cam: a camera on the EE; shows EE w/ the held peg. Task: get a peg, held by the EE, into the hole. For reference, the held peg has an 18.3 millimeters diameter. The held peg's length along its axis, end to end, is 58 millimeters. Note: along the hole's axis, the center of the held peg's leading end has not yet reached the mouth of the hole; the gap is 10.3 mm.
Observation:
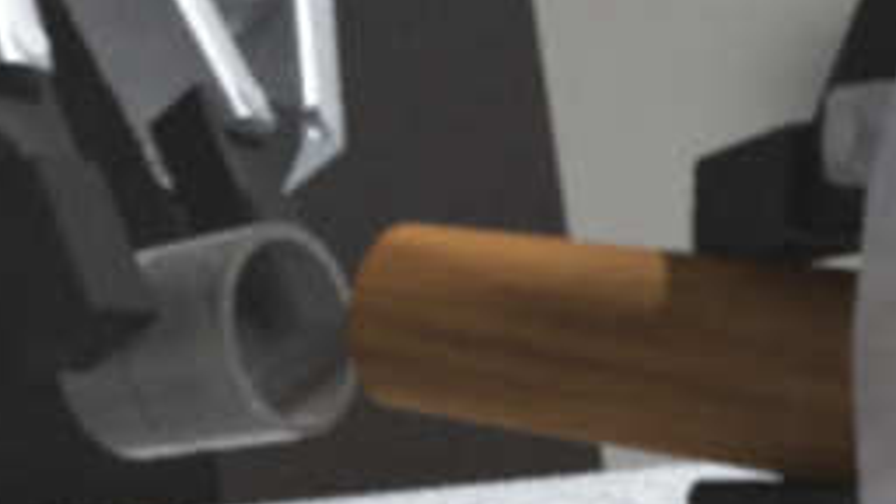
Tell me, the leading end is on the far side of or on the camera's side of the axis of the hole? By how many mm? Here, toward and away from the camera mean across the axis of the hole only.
far side, 2.9 mm
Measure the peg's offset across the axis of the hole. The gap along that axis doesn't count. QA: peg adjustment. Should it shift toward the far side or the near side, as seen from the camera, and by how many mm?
Near side, 2.9 mm
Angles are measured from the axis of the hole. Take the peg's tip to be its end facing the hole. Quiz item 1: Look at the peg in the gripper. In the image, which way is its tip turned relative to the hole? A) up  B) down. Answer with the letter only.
A
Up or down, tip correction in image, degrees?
Down 15°
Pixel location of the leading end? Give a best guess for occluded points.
(392, 314)
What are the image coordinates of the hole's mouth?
(294, 329)
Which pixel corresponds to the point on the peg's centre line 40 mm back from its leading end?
(774, 367)
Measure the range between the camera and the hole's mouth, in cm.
14.8 cm
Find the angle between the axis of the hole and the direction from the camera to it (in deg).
52 deg
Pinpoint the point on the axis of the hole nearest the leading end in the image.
(375, 315)
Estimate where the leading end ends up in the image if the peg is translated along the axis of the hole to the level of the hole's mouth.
(312, 328)
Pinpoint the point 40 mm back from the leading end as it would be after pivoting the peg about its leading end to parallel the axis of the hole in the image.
(775, 247)
